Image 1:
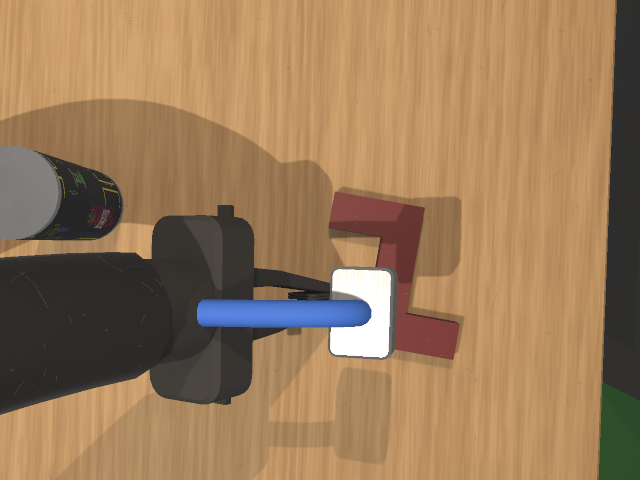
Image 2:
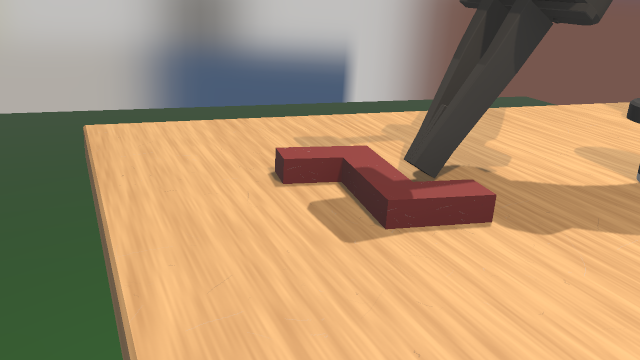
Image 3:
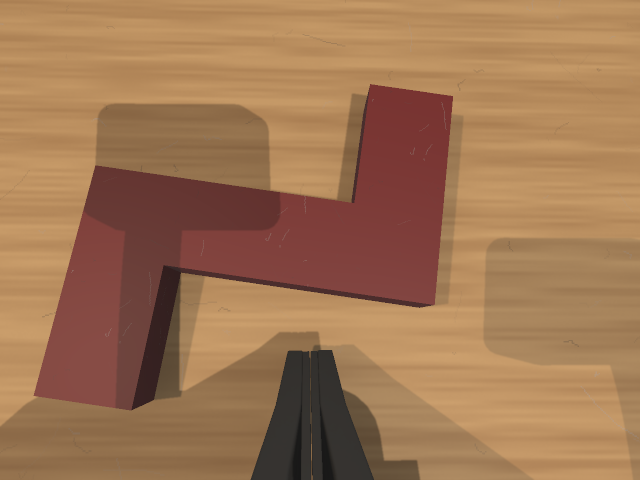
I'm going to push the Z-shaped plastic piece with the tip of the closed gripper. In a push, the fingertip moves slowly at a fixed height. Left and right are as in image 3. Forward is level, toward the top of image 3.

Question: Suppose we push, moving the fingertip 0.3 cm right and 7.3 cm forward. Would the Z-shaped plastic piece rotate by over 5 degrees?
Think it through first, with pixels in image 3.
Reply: The push goes from (310, 383) to (322, 150).
In image 3, it goes mostly up.
The center of mass is at (263, 239).
The push's line passes right of the center of mass.
Pushing up, right of the center of mass, turns it counterclockwise.
Answer: Yes.
